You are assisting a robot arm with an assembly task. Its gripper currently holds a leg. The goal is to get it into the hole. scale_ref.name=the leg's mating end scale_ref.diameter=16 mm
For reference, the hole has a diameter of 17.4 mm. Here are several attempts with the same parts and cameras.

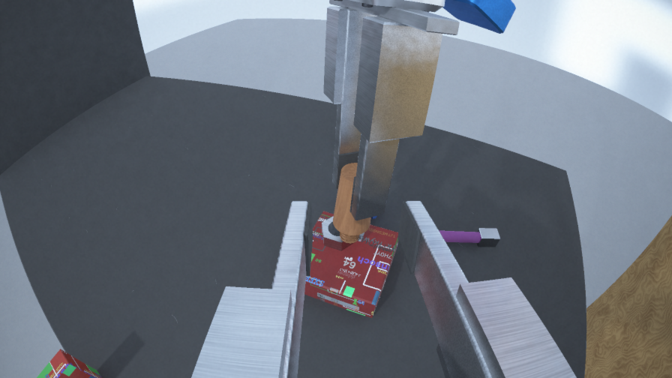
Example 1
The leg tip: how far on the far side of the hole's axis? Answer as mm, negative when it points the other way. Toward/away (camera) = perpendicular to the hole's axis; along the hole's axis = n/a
-9
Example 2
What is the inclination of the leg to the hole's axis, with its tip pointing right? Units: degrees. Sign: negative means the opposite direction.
-3
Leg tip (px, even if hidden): (349, 236)
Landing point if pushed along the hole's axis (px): (349, 236)

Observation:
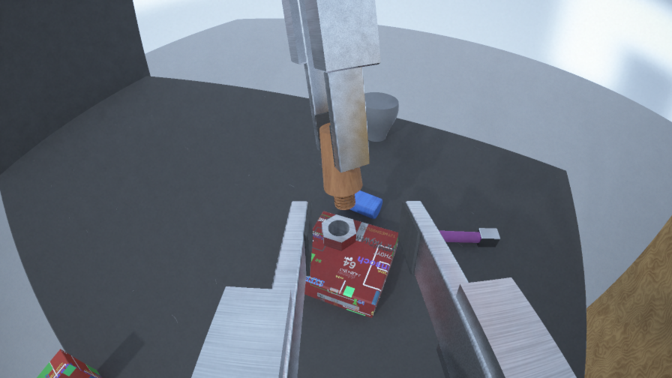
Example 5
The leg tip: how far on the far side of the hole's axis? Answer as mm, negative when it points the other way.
2
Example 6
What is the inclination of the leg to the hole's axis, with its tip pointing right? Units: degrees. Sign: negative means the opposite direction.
6
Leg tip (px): (345, 204)
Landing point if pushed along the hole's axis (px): (344, 226)

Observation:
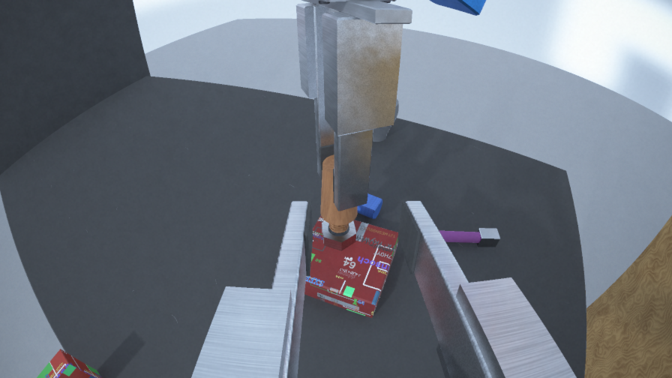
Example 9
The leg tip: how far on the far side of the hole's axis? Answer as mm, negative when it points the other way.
0
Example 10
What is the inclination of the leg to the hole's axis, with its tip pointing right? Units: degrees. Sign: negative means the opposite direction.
0
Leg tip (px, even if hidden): (338, 225)
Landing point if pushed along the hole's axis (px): (338, 228)

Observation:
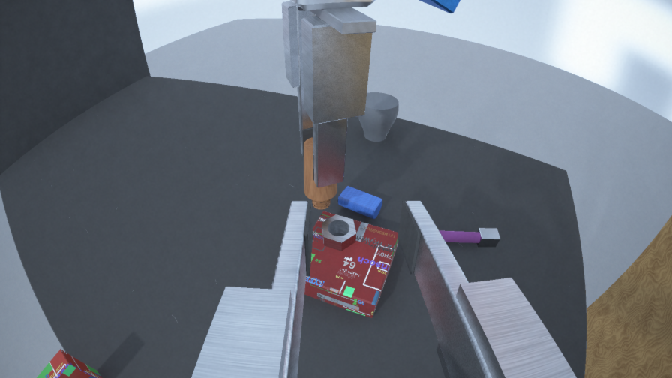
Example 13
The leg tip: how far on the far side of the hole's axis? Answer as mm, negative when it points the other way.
28
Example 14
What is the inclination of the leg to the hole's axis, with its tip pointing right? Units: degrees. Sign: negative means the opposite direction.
0
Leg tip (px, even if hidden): (321, 203)
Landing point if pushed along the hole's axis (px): (321, 203)

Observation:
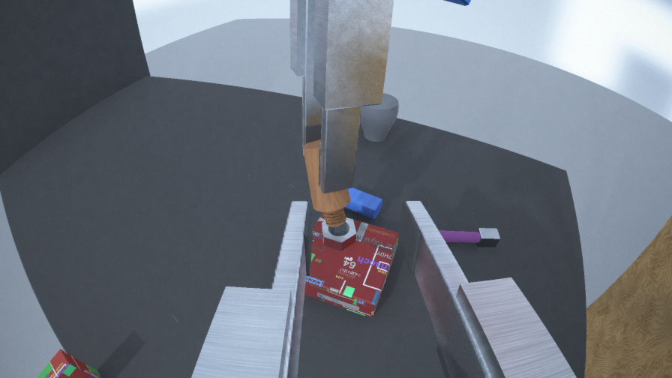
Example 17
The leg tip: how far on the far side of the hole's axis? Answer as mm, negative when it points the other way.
-7
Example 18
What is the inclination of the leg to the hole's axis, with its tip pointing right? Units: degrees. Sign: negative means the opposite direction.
11
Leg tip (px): (336, 221)
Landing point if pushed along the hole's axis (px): (336, 234)
